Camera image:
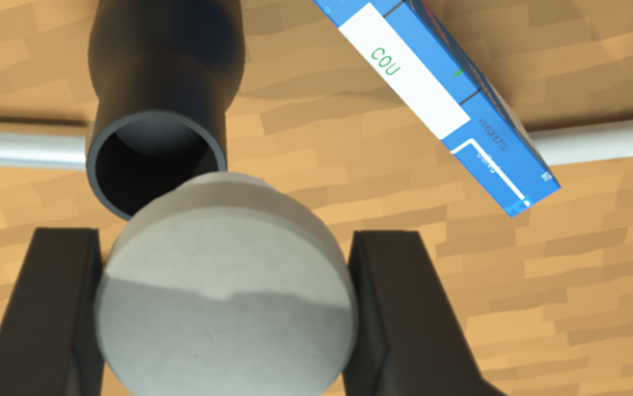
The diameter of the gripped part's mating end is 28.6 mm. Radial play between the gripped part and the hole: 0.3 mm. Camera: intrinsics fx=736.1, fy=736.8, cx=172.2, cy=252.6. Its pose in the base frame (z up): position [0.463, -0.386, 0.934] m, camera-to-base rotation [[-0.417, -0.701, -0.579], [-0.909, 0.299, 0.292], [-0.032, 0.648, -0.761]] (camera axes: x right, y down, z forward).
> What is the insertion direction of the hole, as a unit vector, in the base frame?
[0.00, 0.00, -1.00]

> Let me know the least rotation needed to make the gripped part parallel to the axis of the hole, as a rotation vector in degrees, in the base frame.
[-3, -12, 0]

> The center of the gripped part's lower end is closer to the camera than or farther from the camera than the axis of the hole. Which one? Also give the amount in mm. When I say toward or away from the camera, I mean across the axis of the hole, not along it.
Closer, 11 mm

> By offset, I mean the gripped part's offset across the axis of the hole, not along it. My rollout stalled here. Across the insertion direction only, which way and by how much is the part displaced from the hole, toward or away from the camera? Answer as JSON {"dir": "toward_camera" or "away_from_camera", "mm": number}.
{"dir": "toward_camera", "mm": 11}

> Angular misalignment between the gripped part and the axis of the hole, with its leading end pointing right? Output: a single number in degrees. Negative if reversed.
2.4

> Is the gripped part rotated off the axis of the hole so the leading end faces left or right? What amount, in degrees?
Right, 2.4°

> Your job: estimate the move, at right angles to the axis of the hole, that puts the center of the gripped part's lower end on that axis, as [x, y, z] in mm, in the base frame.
[-3.6, 18.0, 0.0]

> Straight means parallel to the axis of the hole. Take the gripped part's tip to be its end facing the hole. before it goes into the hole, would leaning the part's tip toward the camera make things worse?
no

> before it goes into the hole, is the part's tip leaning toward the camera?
no

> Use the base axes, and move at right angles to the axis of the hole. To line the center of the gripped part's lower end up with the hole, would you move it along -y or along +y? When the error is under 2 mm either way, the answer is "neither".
+y

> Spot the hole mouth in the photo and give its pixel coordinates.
(156, 173)

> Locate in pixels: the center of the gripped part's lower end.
(225, 238)

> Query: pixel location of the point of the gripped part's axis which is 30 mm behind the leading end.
(224, 329)

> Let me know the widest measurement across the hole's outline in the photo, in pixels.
124 px

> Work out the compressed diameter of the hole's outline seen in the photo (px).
102 px

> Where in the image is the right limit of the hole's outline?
(218, 174)

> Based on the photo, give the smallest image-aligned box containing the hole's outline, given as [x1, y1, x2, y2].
[95, 118, 218, 222]

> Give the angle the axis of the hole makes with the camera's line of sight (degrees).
34.3°

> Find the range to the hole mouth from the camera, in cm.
17.4 cm

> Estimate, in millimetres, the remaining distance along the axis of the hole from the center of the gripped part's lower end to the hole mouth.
37 mm

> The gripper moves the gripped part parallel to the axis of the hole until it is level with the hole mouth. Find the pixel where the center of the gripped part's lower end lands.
(221, 134)

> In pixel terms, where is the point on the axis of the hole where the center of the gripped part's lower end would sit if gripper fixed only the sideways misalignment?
(147, 279)

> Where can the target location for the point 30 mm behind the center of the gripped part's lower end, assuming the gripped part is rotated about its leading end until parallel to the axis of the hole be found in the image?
(230, 360)
